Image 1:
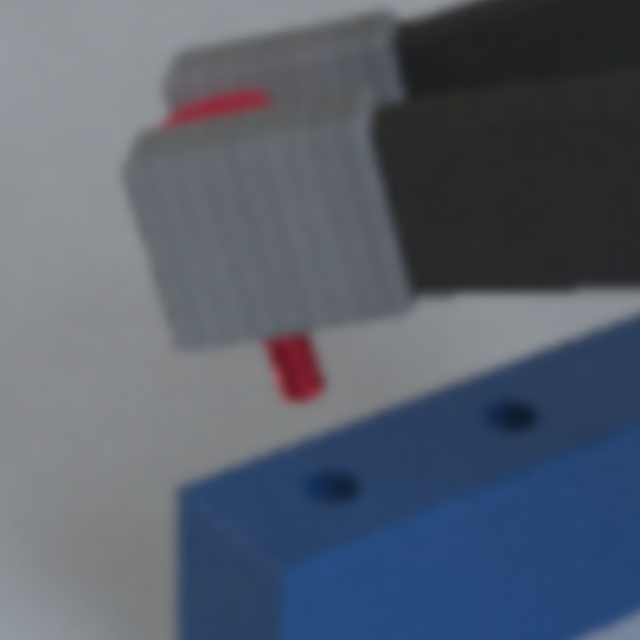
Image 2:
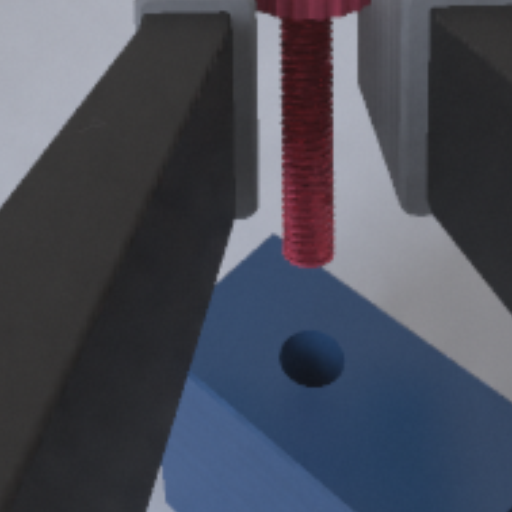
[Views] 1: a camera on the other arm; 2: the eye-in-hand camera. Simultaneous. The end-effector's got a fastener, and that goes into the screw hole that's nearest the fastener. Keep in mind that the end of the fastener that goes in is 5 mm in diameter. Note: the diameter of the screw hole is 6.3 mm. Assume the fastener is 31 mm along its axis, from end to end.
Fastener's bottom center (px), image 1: [305, 392]
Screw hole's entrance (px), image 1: [330, 486]
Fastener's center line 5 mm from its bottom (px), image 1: [290, 350]
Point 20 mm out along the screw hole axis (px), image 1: [337, 318]
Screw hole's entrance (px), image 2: [311, 358]
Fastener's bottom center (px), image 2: [308, 255]
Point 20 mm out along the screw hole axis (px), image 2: [310, 212]
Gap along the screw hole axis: 11.1 mm
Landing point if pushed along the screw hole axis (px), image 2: [309, 331]
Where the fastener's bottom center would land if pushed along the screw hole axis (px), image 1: [302, 483]
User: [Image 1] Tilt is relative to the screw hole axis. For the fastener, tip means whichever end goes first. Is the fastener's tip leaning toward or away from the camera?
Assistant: It's leaning toward the camera.
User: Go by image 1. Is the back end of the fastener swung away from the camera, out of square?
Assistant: Yes
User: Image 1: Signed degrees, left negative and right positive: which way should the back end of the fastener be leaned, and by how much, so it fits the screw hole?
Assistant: +19°
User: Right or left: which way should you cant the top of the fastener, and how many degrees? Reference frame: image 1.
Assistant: Right, 19 degrees
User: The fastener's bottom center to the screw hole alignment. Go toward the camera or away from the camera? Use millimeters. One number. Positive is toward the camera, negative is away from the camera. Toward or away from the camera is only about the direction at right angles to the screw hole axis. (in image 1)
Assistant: 0.4
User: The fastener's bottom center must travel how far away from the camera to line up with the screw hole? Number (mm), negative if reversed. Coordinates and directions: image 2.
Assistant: -3.0
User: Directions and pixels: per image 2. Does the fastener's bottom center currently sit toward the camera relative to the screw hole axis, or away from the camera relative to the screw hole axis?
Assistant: Away
